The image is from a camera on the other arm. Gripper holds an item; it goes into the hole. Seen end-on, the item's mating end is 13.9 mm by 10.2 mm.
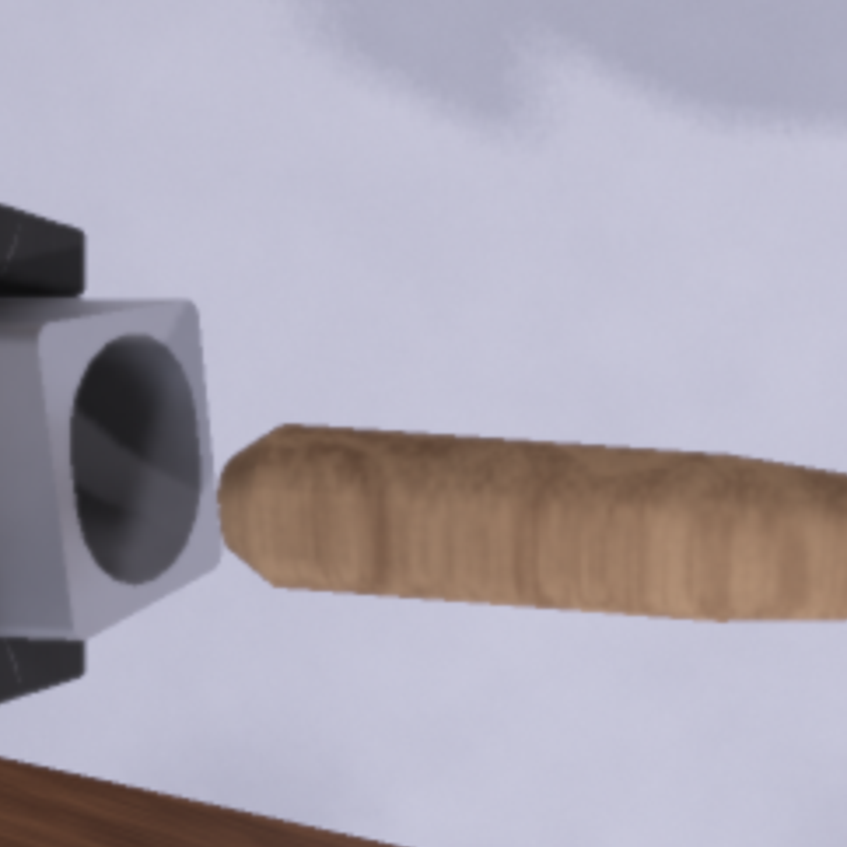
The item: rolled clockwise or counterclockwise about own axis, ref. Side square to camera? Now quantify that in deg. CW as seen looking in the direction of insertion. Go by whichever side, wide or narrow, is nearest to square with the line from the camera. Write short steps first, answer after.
Across its leading end, its midline runs from [232, 456] to [242, 548]
Square to the camera, that would run from [242, 453] to [232, 552]
So it's rolled about 24° counterclockwise
So: Counterclockwise, 24 degrees
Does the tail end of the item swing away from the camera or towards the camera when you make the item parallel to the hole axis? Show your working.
If it were straight, the item would be seen about 61° from end-on
It's seen about 64° from end-on
Its tail end leans 64 - 61 = 3° away from the camera, so its leading end points towards the camera
So: Towards
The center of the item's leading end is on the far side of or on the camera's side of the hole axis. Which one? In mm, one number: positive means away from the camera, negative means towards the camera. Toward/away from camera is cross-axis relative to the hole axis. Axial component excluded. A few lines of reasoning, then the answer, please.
Leading end at [237, 502], hole at [140, 459]
Gap along the axis ≈ 8.2 mm
Pushed straight in, it lands at [145, 499]
Its miss has a component of 6.0 px away from the camera
Scale that way ≈ 7.31 px/mm
Offset = 6.0 / 7.31 = 0.8 mm
So: 0.8
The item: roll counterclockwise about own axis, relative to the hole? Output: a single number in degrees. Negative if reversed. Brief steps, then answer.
Across its leading end, its midline runs from [232, 456] to [242, 548]
Matched to the hole, that would run from [235, 454] to [239, 550]
So it's rolled about 7° counterclockwise
So: 7
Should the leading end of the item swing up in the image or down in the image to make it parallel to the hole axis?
Down
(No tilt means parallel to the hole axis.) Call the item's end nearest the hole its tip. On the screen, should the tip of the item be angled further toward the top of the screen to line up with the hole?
No
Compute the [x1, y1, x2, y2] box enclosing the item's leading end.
[217, 453, 255, 551]
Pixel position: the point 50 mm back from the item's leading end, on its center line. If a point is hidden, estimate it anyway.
[840, 547]
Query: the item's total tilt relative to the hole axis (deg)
4 degrees
